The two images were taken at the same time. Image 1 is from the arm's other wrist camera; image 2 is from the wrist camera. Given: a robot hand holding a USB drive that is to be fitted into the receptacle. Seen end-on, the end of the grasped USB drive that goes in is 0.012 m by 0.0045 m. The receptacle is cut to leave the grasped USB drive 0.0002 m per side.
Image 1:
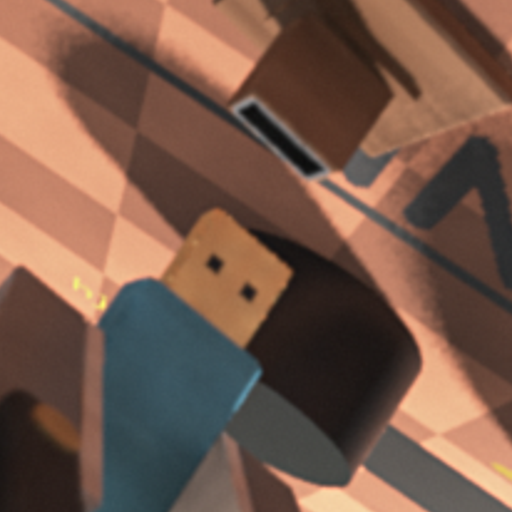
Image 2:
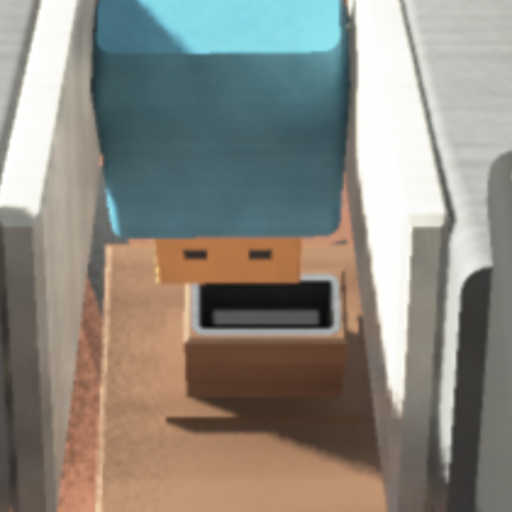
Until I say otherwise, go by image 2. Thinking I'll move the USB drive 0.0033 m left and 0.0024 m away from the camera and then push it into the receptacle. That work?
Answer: No. That move goes the wrong way. Shift the USB drive 0.0033 m right and 0.0024 m away from the camera. Then guide it straight in.
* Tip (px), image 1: [248, 242]
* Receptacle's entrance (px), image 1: [281, 140]
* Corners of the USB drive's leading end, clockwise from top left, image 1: [202, 213], [219, 206], [294, 271], [275, 276]
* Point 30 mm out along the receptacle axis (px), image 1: [142, 333]
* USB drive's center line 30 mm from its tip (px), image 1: [108, 450]
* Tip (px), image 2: [229, 259]
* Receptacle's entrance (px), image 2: [265, 304]
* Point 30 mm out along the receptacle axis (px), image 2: [273, 139]
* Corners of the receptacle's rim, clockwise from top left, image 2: [198, 280], [332, 280], [334, 328], [198, 328]
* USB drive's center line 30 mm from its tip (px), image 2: [221, 74]
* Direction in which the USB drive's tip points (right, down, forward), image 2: [0.02, 0.57, 0.82]
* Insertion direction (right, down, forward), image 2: [0.00, 0.58, 0.82]
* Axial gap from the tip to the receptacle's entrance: 0.0138 m
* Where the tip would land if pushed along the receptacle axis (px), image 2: [228, 327]
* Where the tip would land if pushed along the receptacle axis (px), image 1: [310, 154]

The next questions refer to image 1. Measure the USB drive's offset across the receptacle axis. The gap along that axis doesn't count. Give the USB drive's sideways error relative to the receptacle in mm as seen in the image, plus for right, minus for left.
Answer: +3.9 mm

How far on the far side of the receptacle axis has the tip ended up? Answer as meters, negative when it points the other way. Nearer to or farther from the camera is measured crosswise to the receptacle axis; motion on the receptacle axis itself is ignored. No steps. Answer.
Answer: -0.0012

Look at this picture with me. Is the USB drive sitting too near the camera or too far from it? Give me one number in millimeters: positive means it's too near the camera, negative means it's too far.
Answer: +1.2 mm
